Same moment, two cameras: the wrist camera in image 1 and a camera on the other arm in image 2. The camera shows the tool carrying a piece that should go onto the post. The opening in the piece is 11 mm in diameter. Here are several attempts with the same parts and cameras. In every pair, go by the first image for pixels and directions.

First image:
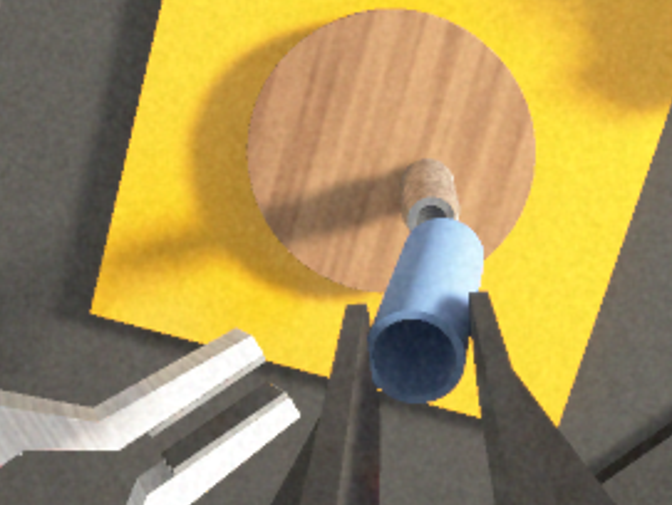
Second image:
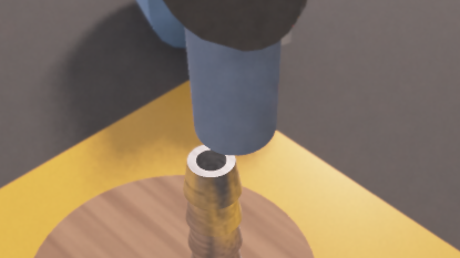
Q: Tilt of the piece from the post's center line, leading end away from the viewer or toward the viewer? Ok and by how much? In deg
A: 3° toward

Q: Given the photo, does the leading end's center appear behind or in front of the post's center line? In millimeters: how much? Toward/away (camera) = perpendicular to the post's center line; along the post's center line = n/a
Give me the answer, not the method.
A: 4.1 mm behind

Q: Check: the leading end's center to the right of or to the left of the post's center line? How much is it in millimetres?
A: 1.2 mm right

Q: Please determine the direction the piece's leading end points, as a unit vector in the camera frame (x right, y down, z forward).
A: [0.14, -0.29, 0.95]

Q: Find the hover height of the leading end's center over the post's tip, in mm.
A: 8.5

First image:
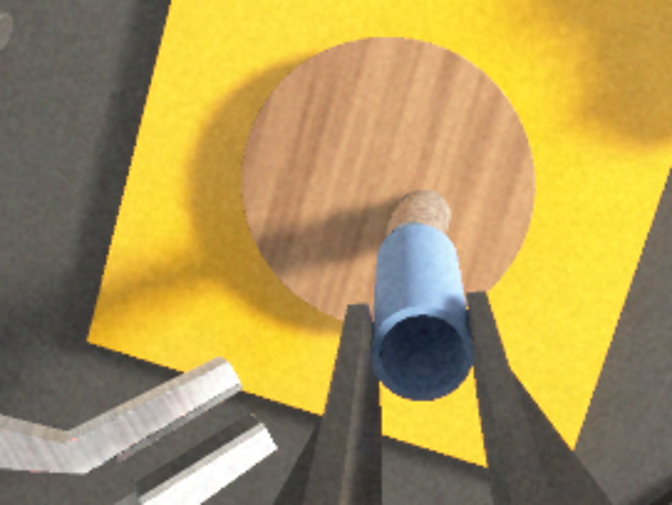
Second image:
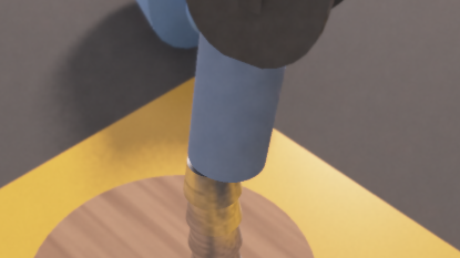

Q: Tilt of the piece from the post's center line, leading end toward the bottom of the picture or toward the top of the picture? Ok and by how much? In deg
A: 6° up

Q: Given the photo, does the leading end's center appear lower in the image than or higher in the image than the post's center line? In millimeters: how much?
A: 2.6 mm lower

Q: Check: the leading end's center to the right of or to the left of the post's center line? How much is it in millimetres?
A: 1.0 mm right

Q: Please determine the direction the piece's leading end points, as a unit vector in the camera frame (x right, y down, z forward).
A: [-0.01, -0.25, 0.97]

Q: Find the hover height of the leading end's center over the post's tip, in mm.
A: 1.3

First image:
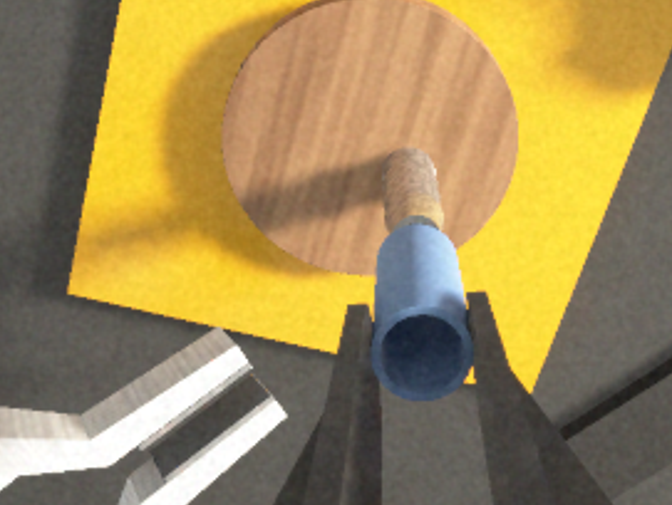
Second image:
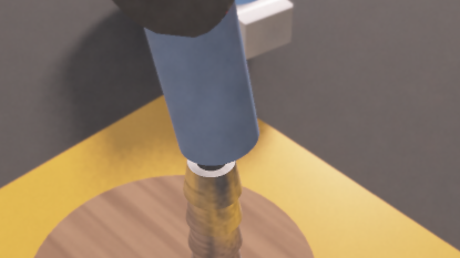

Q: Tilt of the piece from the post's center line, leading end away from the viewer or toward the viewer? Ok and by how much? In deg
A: 9° away

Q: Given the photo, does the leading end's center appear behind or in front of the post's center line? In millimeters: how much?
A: 1.8 mm behind

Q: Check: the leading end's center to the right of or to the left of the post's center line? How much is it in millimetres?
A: 0.4 mm left

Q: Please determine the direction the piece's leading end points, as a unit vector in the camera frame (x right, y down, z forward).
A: [-0.01, -0.25, 0.97]

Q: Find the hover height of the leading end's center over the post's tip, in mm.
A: 5.8

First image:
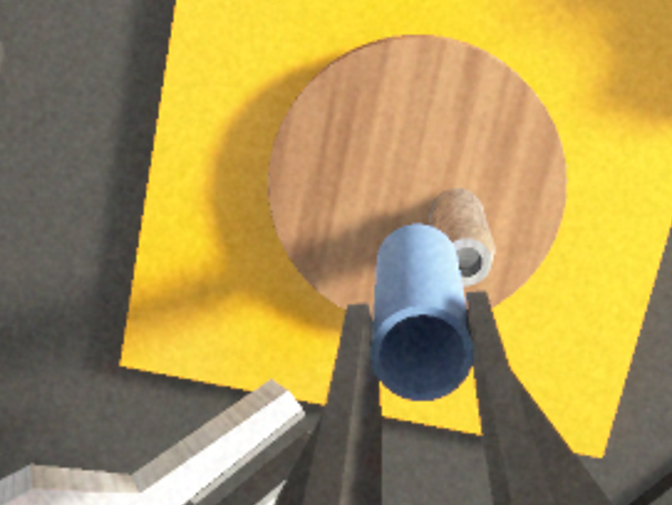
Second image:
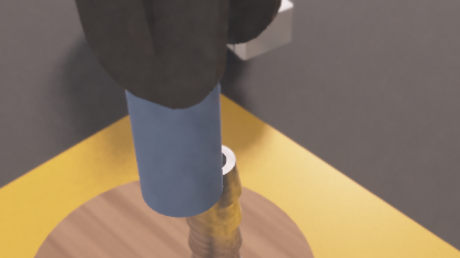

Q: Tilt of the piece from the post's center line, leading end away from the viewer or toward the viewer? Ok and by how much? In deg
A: 0°

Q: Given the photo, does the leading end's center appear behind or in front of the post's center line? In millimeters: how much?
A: 1.1 mm in front

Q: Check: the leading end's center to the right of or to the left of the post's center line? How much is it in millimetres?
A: 8.2 mm left

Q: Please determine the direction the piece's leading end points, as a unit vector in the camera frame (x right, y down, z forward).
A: [-0.01, -0.25, 0.97]

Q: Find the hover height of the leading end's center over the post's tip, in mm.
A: 0.1
